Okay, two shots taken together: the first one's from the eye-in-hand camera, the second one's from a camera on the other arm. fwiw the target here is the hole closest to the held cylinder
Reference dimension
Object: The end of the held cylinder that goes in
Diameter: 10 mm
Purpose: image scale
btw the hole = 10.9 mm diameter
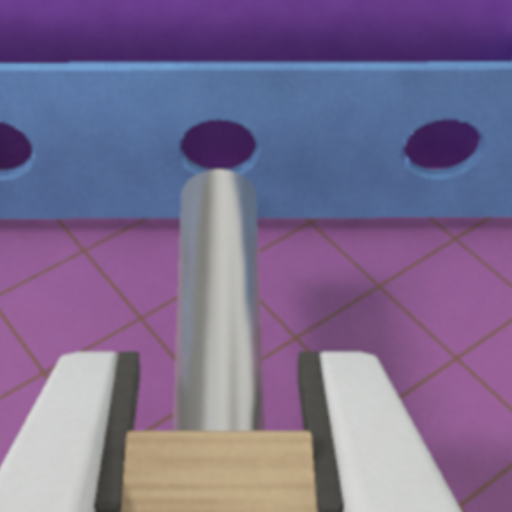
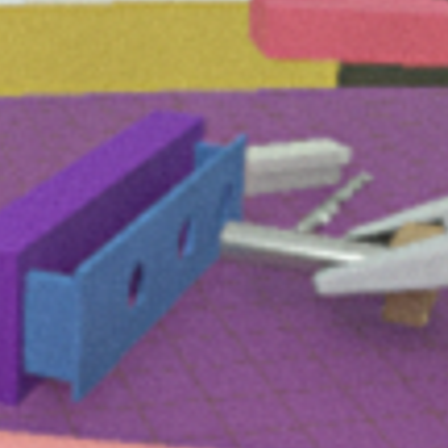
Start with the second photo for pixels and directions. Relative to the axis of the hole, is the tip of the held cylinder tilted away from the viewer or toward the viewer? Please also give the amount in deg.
0.5° away

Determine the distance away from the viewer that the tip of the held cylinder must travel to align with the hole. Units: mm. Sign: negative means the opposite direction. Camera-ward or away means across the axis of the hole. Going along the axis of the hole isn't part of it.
0.6

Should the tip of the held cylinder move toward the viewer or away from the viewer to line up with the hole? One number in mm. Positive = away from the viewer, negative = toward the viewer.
0.6

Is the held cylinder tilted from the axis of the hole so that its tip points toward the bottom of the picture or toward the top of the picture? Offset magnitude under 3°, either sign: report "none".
none
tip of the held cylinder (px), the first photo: [218, 196]
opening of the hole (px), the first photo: [218, 150]
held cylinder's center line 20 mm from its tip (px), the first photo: [218, 315]
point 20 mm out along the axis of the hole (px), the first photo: [219, 258]
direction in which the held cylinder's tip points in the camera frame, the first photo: [0.00, -0.68, 0.73]
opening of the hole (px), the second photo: [185, 241]
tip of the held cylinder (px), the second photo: [226, 242]
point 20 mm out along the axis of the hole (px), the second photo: [263, 254]
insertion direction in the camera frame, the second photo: [-0.93, -0.17, 0.31]
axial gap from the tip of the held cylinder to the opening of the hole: 10.5 mm
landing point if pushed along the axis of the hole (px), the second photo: [185, 235]
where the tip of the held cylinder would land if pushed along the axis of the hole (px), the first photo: [218, 142]
